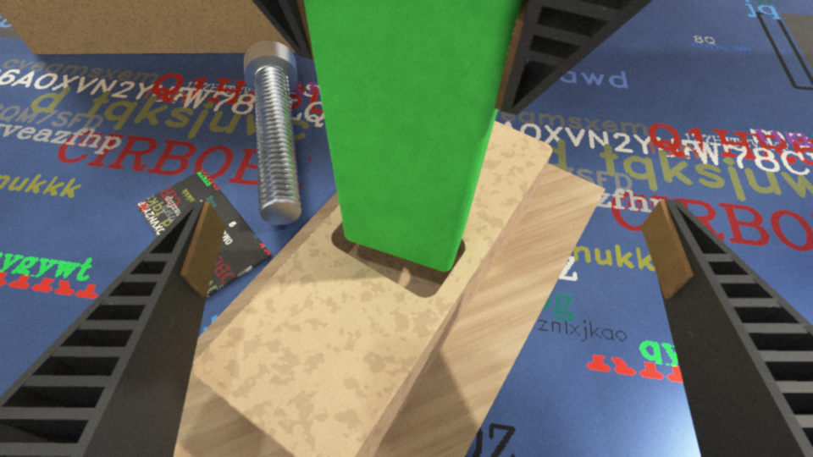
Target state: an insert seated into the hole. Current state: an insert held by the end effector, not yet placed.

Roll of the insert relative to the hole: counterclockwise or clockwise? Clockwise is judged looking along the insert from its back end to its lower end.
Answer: counterclockwise
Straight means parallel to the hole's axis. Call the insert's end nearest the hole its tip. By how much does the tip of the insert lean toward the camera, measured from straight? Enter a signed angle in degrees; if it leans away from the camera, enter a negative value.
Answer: -3°
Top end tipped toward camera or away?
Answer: toward
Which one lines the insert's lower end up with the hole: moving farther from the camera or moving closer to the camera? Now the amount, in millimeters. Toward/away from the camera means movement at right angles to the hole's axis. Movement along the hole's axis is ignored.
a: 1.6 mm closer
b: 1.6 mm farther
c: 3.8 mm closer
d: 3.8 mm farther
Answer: c
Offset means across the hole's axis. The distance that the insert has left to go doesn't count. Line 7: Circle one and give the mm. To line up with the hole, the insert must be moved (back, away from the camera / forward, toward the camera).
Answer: Forward, toward the camera, 3.8 mm
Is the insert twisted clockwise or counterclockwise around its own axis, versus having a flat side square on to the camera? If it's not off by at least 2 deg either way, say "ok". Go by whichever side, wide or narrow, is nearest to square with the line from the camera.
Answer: clockwise
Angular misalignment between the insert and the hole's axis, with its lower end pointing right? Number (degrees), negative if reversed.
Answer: -1
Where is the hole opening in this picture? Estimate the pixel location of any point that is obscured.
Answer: [398, 241]
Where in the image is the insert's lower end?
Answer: [406, 228]
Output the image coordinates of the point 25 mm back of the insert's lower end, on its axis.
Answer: [409, 178]
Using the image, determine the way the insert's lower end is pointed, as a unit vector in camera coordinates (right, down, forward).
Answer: [-0.03, 0.52, 0.85]
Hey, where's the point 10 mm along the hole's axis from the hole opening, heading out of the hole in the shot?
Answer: [397, 223]
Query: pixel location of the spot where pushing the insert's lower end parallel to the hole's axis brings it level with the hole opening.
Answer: [406, 231]
